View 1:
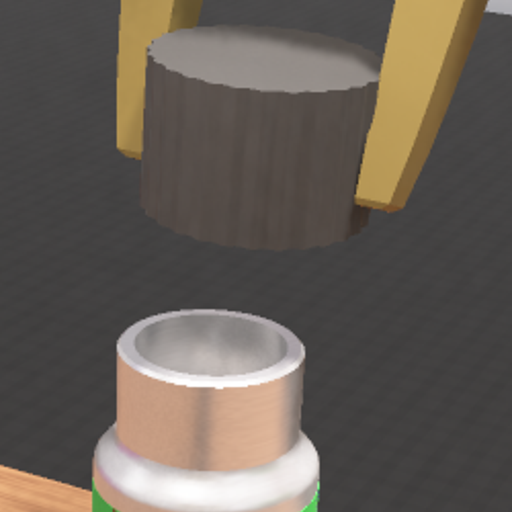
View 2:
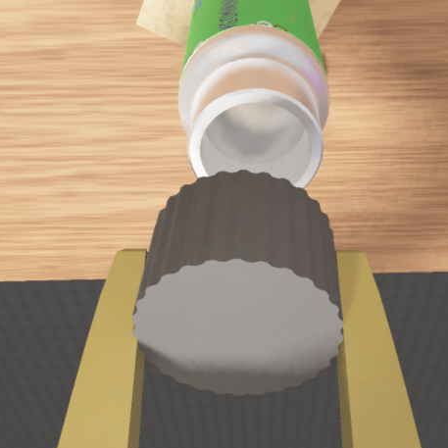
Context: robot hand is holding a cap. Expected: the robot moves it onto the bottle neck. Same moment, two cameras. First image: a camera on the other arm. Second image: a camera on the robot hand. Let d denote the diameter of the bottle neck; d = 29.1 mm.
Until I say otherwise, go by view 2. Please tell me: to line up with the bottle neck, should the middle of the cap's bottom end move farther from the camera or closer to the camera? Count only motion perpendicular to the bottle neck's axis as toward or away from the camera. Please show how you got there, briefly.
View 2: leading end at (243, 244), bottle neck at (255, 153)
View 1: leading end at (254, 206), bottle neck at (211, 344)
Let g be the gap along the axis, d the offset away from view 2's camera, and s the offset to the right in view 2
s ≈ -2.7 mm
In view 2 it looks 17.4 mm out along the axis: 0.54 g + 0.84 d + 0.02 s = 17.4
In view 1 it looks 21.1 mm out along the axis: 0.92 g + 0.36 d + 0.18 s = 21.1
Solving: g = 20.5 mm, d = 7.6 mm
Final answer: Closer
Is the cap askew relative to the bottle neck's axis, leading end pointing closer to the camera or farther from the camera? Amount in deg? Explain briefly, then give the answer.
Leading end at (243, 244)
20 mm back along its center line: (238, 322)
If it were straight, that would be at (244, 323)
The difference has a component of 1.0 px closer to the camera
At about 3.79 px/mm, that's 1.0 / 3.79 = 0.3 mm
Its rear end leans asin(0.3 / 20) = 1° that way, so its leading end points farther from the camera
Final answer: Farther, 1°
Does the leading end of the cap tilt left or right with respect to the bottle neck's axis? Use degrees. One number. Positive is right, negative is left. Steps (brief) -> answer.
Leading end at (243, 244)
20 mm back along its center line: (238, 322)
If it were straight, that would be at (244, 323)
The difference has a component of 5.1 px left
At about 5.89 px/mm, that's 5.1 / 5.89 = 0.9 mm
Its rear end leans asin(0.9 / 20) = 3° that way, so its leading end points right
Final answer: 3
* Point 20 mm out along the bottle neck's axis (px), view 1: (215, 220)
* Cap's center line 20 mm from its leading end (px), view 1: (265, 76)
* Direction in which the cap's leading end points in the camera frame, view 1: [-0.07, 0.87, 0.49]
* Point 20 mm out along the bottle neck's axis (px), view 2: (257, 212)
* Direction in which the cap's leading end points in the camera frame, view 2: [0.02, -0.69, 0.73]
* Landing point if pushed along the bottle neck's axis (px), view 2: (243, 182)
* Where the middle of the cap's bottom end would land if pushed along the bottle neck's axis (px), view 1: (248, 331)
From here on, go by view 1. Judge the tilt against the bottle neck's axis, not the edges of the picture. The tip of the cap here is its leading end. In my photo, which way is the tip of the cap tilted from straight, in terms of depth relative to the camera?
Away from the camera
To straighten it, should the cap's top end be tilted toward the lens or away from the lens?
Away from the lens, 2 degrees.
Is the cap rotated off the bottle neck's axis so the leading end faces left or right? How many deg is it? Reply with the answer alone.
Left, 2°
